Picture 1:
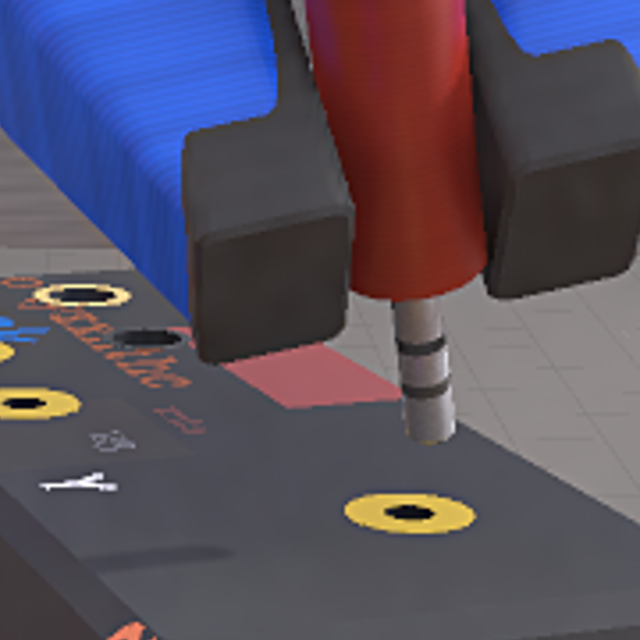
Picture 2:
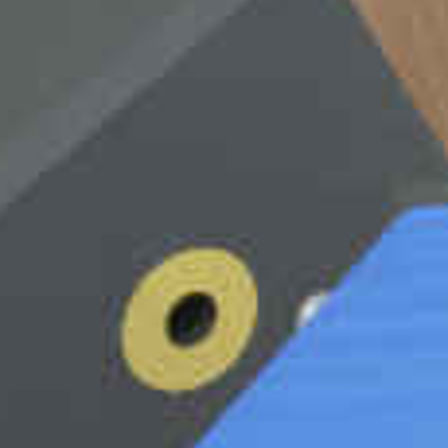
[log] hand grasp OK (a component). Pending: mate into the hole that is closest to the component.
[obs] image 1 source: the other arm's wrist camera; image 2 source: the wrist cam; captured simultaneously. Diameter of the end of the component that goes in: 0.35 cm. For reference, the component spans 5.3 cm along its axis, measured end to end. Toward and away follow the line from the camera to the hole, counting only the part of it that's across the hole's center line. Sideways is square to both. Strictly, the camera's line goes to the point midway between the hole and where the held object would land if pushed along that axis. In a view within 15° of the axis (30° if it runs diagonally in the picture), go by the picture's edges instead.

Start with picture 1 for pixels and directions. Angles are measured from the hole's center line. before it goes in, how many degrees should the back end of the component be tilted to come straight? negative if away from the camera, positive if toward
-16°

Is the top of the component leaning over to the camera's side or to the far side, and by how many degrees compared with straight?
To the camera's side, 16 degrees.

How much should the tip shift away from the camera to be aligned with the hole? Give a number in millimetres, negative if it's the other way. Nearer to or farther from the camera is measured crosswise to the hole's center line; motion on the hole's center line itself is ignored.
+4.7

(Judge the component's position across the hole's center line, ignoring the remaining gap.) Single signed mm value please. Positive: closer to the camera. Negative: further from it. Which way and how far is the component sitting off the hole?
4.7

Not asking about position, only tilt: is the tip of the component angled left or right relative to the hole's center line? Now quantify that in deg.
8° right
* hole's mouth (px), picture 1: (409, 513)
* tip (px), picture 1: (431, 436)
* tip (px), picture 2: (309, 316)
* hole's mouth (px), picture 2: (191, 319)
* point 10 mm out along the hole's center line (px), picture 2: (267, 375)
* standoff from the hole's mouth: 7.4 mm
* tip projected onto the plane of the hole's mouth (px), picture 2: (252, 278)
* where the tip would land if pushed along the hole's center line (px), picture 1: (425, 533)
